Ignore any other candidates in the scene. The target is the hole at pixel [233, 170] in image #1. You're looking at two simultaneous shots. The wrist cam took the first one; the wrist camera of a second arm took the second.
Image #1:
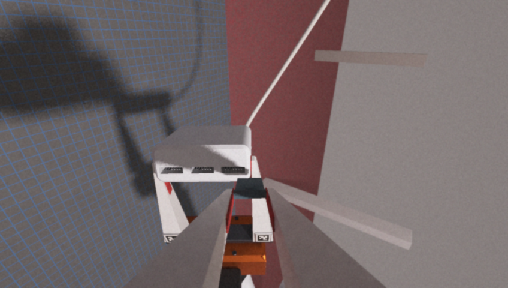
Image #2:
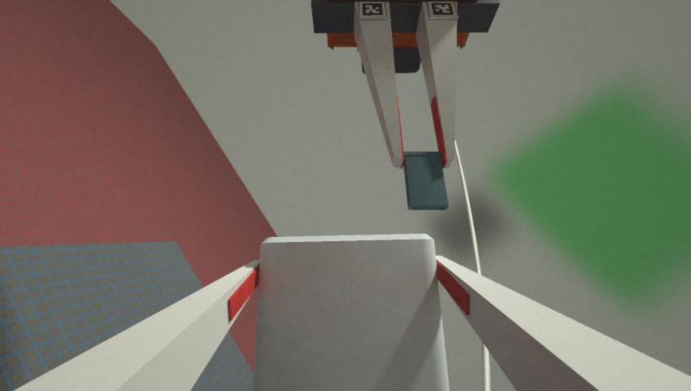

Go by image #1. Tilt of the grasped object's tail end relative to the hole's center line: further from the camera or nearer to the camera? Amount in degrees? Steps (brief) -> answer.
Tip at [249, 180]
20 mm back along its center line: [249, 189]
If it were straight, that would be at [249, 196]
The difference has a component of 6.3 px nearer to the camera
At about 1.45 px/mm, that's 6.3 / 1.45 = 4.3 mm
Its tail end leans asin(4.3 / 20) = 12° that way, so its tip points further from the camera
Answer: 12° nearer
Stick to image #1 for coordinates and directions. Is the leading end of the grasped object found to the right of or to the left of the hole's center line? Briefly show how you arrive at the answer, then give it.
Tip at [249, 180], hole at [233, 170]
Gap along the axis ≈ 11.9 mm
Pushed straight in, it lands at [249, 173]
Its miss has a component of 16.9 px to the right
Scale that way ≈ 1.34 px/mm
Offset = 16.9 / 1.34 = 12.6 mm
Answer: right
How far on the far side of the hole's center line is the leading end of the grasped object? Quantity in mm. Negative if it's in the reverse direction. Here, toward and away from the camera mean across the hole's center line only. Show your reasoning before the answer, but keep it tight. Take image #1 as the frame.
Image #1: tip at [249, 180], hole at [233, 170]
Image #2: tip at [428, 208], hole at [400, 236]
Let g be the gap along the axis, d the offset away from image #1's camera, and s the offset to the right in image #1
s ≈ 12.6 mm
In image #1 it looks 5.1 mm out along the axis: 0.43 g + 0.9 d - 0.08 s = 5.1
In image #2 it looks 11.9 mm out along the axis: 0.99 g + 0.13 d - 0.01 s = 11.9
Solving: g = 12.0 mm, d = 1.0 mm
Answer: 1.0
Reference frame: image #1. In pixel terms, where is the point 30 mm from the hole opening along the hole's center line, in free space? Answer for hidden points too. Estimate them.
[228, 190]
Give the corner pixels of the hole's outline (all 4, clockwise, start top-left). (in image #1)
[221, 166], [245, 166], [245, 173], [221, 173]
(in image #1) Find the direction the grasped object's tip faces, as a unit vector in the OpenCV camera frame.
[-0.02, -0.10, 0.99]
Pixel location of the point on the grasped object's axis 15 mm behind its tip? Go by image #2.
[424, 178]
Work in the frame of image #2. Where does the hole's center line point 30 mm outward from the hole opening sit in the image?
[396, 172]
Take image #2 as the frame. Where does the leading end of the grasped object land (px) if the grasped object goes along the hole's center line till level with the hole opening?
[431, 235]
